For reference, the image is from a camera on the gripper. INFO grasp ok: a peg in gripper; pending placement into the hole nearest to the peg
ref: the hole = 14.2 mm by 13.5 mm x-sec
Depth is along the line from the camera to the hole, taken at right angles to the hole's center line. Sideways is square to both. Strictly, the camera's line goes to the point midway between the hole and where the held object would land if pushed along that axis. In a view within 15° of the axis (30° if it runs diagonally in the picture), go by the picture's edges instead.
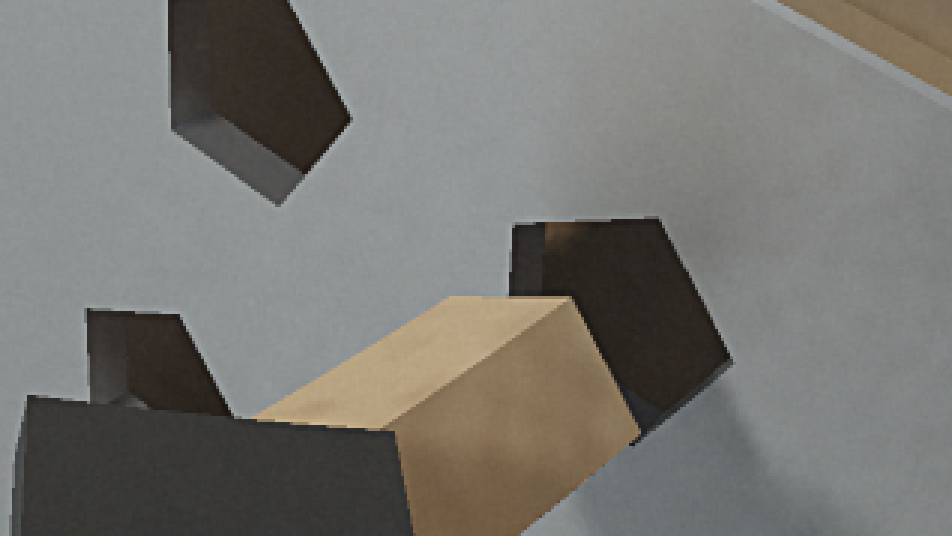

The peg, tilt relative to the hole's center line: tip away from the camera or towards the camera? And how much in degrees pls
3° towards
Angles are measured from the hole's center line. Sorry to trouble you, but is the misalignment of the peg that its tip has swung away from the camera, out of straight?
No
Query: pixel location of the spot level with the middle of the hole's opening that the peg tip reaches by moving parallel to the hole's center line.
(607, 322)
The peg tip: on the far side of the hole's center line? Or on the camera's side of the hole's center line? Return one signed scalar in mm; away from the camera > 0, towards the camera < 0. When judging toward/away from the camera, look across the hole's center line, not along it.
0
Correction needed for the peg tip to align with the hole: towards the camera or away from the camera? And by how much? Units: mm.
0 mm
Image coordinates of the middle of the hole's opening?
(606, 325)
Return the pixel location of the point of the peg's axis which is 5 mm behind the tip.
(476, 432)
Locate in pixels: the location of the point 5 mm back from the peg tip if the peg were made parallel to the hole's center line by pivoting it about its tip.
(483, 436)
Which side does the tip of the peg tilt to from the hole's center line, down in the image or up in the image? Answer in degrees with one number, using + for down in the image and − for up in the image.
4
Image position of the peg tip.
(537, 387)
